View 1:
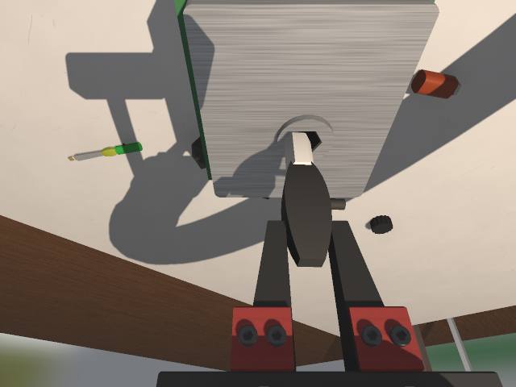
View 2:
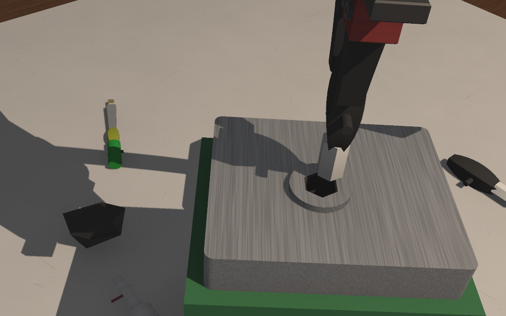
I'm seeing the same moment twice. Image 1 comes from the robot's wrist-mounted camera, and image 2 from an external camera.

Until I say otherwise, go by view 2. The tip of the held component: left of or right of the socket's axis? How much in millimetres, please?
Right, 2.6 mm
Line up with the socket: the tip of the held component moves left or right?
Left
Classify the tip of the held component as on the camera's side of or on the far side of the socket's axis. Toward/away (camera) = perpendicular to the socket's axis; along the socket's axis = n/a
Far side
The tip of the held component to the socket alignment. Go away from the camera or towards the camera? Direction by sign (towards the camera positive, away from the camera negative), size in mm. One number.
5.5
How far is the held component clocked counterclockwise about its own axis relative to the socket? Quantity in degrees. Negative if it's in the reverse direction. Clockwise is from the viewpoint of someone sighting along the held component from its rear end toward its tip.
-3
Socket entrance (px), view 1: [305, 142]
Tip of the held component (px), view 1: [297, 141]
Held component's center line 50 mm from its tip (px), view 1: [307, 232]
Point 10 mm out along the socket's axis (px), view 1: [307, 157]
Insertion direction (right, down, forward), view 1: [0.00, -0.78, 0.62]
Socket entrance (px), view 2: [320, 184]
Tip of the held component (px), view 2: [329, 172]
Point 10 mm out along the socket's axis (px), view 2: [324, 167]
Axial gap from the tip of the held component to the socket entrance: 3.2 mm
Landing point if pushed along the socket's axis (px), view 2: [328, 177]
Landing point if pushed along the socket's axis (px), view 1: [296, 136]
